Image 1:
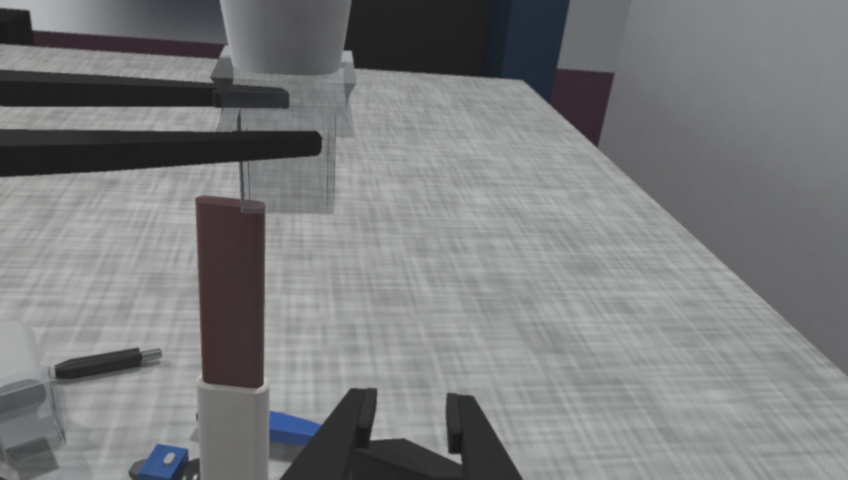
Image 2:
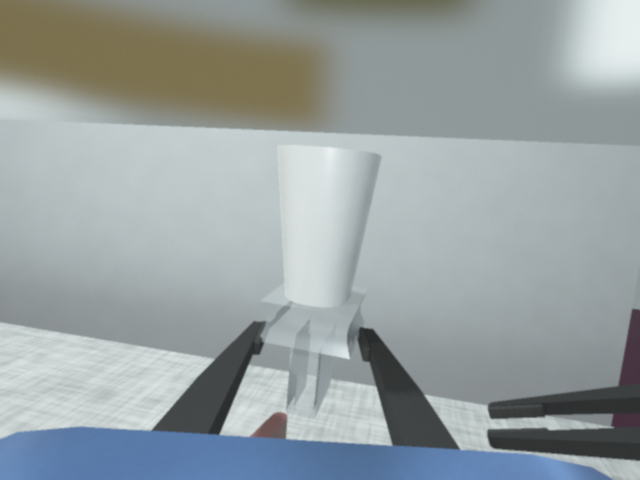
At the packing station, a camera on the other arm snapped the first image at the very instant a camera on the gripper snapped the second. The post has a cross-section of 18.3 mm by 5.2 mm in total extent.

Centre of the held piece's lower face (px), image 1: (288, 205)
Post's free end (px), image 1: (230, 202)
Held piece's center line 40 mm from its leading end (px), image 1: (286, 46)
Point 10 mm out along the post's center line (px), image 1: (229, 166)
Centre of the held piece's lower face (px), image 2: (309, 397)
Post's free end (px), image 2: (269, 427)
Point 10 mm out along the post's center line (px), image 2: (270, 396)
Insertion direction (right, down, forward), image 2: [-0.07, 0.99, 0.13]
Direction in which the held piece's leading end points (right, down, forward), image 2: [-0.09, 0.98, 0.17]
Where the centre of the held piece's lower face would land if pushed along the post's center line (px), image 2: (308, 406)
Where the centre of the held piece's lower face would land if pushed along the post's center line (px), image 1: (288, 218)
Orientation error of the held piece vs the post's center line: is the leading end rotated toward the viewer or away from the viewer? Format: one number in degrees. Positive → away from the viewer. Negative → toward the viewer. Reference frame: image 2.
+2
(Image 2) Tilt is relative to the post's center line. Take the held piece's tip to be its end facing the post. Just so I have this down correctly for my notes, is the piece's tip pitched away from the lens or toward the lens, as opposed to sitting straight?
Away
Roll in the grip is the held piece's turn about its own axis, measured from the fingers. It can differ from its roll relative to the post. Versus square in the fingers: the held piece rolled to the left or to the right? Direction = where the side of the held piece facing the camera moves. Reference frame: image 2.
Left
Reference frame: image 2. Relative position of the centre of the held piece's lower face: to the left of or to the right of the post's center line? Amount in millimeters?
Right, 12 mm
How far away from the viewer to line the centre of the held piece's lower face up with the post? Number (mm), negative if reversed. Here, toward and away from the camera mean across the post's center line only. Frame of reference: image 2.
-12
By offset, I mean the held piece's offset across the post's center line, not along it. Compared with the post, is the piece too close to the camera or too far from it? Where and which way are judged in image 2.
Too far
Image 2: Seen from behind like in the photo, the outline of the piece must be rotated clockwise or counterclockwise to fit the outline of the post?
clockwise
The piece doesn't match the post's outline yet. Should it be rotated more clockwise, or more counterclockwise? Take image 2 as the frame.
It should be rotated more clockwise.
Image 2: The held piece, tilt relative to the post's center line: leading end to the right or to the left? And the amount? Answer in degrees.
Left, 1°
